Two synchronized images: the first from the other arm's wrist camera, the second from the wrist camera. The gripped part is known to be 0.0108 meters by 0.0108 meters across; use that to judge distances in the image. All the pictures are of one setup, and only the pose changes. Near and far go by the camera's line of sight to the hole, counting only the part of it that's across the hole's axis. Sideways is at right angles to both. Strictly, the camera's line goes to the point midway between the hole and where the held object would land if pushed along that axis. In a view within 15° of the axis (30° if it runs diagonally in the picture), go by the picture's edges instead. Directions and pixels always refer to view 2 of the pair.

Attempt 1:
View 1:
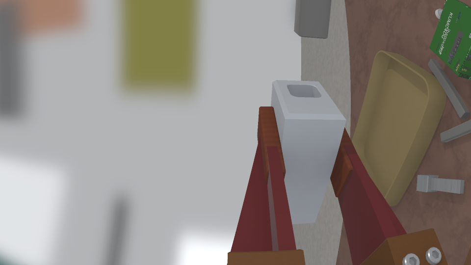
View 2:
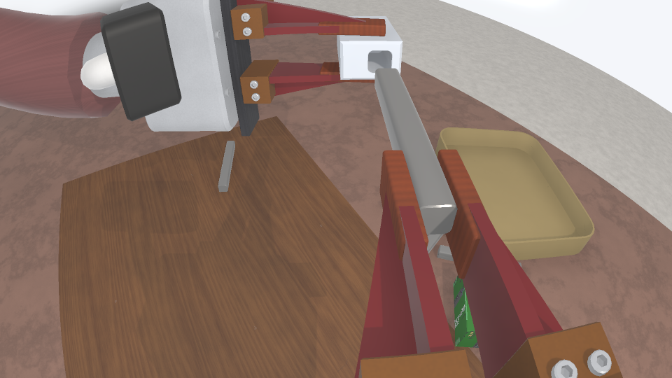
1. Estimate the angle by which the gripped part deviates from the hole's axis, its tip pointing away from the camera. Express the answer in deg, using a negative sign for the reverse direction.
0
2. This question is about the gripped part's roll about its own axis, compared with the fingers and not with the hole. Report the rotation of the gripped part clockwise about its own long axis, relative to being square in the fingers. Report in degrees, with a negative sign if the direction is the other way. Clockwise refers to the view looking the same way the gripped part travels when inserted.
0
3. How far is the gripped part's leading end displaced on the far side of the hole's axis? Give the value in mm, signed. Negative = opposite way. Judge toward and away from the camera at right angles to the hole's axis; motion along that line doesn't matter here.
0
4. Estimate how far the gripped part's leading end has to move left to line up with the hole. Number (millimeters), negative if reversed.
0
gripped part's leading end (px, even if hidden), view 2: [386, 78]
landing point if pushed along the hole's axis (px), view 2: [379, 62]
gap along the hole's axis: 22 mm

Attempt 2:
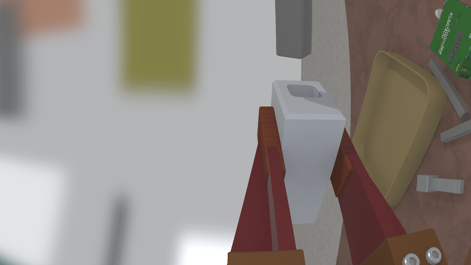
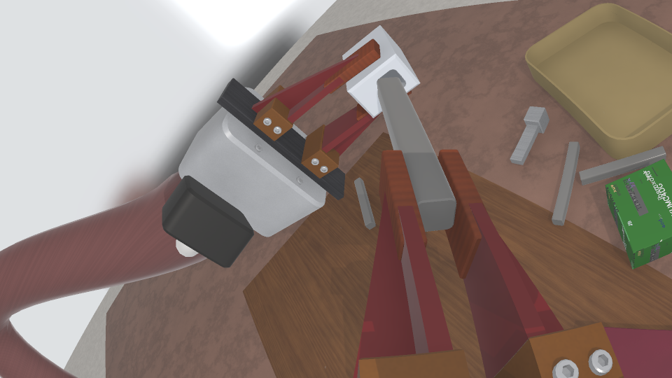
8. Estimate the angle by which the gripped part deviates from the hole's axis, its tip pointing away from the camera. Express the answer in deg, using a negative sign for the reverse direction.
+4
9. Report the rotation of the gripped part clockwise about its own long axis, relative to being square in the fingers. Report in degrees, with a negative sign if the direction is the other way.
-5
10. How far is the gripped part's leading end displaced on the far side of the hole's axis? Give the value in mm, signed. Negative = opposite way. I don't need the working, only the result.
-5
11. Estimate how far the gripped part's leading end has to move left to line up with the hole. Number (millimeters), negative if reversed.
-2
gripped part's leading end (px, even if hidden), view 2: [388, 88]
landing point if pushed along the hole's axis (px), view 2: [384, 76]
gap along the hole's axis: 14 mm

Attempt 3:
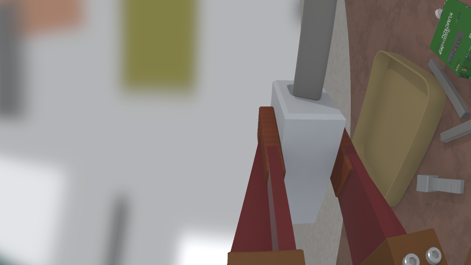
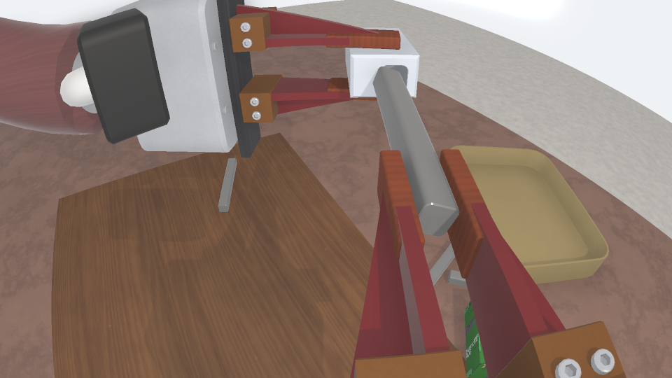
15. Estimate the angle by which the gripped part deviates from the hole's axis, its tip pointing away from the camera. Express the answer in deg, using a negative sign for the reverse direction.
-2
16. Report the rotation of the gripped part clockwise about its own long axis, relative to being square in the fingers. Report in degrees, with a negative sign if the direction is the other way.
+19
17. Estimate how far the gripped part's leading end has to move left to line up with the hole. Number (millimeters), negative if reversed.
-4
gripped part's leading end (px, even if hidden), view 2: [386, 78]
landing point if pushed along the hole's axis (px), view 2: [386, 78]
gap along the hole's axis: 0 mm

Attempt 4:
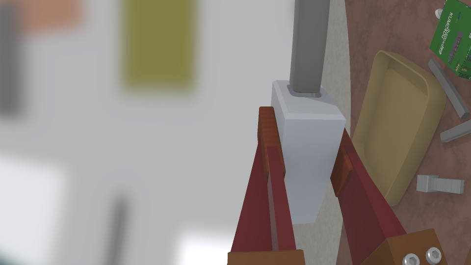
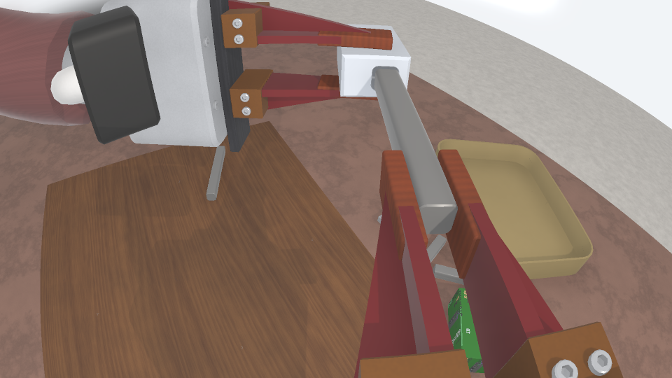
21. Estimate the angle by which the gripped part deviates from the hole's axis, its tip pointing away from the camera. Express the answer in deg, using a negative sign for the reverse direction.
0
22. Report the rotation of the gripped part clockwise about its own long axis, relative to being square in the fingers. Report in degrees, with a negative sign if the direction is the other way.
+2
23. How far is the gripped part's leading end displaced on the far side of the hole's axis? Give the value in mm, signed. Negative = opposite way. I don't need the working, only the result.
0
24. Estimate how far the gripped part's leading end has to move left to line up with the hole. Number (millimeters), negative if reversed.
0
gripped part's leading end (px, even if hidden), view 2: [386, 79]
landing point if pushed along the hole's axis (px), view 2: [385, 78]
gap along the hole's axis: 1 mm

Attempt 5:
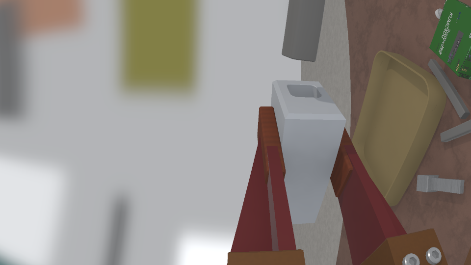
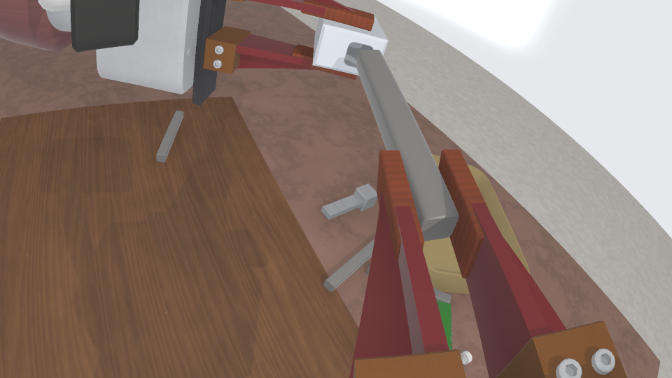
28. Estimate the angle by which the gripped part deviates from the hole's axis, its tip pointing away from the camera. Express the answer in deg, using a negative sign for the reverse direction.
-10
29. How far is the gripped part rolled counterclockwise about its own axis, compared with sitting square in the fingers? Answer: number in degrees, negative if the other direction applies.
0
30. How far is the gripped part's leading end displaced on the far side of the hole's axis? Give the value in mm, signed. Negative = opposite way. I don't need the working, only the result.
-1
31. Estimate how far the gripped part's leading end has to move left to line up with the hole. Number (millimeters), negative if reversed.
+4
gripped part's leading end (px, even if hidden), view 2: [368, 60]
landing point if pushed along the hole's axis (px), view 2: [365, 51]
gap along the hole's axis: 12 mm
